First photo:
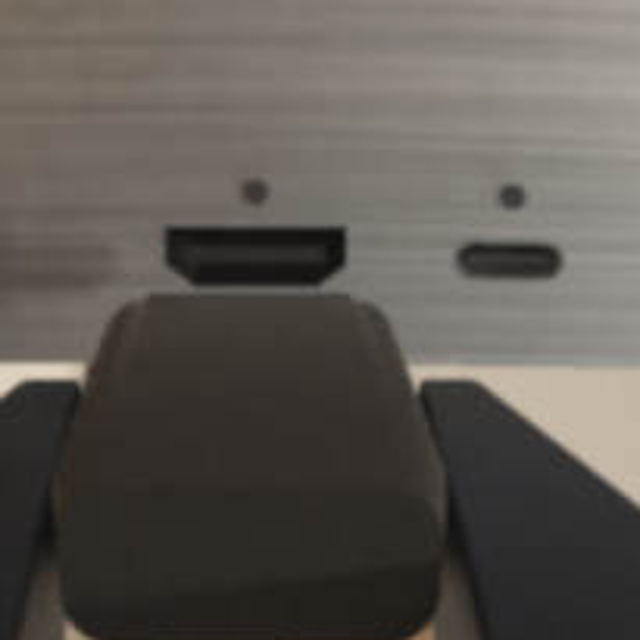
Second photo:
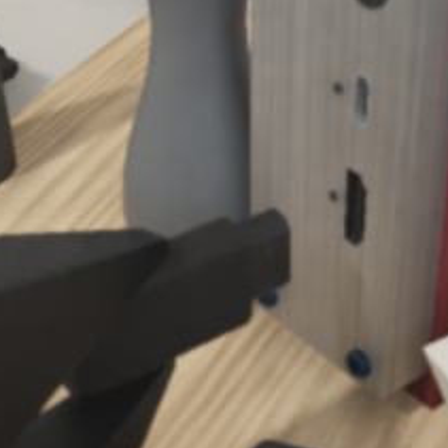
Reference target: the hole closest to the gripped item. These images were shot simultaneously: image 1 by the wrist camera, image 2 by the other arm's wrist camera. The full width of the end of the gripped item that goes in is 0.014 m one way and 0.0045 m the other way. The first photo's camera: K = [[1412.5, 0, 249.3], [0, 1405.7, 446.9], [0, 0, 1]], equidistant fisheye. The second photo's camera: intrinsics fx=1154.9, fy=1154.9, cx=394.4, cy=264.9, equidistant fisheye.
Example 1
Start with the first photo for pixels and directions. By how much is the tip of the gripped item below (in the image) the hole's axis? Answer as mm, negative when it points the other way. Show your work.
Tip at [249, 323], hole at [255, 256]
Gap along the axis ≈ 16.2 mm
Pushed straight in, it lands at [249, 265]
Its miss has a component of 8.2 px toward the bottom of the picture
Scale that way ≈ 11.93 px/mm
Offset = 8.2 / 11.93 = 0.7 mm
Answer: +0.7
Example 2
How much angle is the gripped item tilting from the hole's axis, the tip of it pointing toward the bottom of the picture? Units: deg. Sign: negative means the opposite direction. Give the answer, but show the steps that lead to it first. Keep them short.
Tip at [249, 323]
30 mm back along its center line: [249, 481]
If it were straight, that would be at [248, 499]
The difference has a component of 18.0 px toward the top of the picture
At about 18.28 px/mm, that's 18.0 / 18.28 = 1.0 mm
Its rear end leans asin(1.0 / 30) = 2° that way, so its tip points toward the bottom of the picture
Answer: +2
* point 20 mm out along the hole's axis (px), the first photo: [256, 330]
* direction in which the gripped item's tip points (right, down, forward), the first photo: [0.00, -0.35, 0.94]
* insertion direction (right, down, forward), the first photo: [0.00, -0.38, 0.93]
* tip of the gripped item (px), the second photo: [283, 249]
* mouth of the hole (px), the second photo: [355, 209]
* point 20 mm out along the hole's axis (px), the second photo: [261, 253]
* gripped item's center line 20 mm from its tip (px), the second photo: [178, 296]
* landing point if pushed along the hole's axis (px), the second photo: [358, 213]
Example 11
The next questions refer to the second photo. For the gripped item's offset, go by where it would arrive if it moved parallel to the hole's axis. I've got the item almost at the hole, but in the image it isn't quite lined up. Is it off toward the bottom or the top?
bottom
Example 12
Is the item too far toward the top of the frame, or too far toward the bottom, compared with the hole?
Too far toward the bottom
